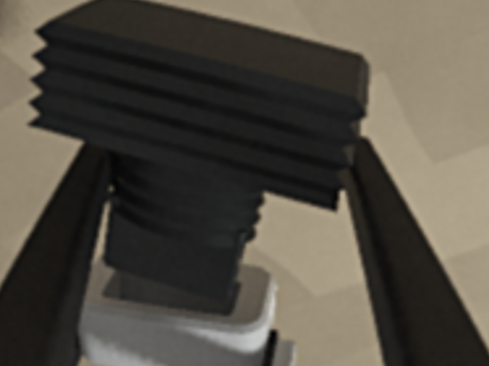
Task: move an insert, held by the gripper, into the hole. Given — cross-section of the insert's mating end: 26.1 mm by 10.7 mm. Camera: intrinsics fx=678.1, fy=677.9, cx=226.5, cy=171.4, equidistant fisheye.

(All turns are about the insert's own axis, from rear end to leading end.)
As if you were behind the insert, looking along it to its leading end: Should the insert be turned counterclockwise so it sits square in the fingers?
Yes
